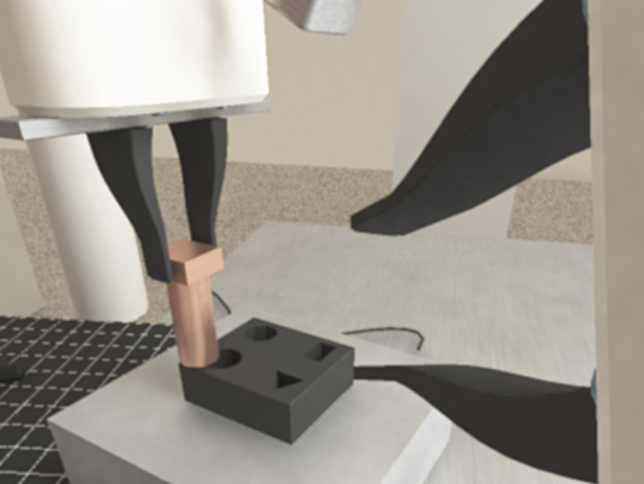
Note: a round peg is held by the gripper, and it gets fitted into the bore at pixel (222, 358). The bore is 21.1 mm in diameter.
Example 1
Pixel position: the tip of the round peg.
x=199, y=356
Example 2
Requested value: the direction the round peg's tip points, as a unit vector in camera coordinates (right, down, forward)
[-0.02, 0.85, 0.53]
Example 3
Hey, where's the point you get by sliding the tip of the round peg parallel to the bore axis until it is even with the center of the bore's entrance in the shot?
x=199, y=360
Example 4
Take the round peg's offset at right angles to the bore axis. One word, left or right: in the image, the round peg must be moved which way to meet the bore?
right
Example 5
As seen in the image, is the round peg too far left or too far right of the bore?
Too far left
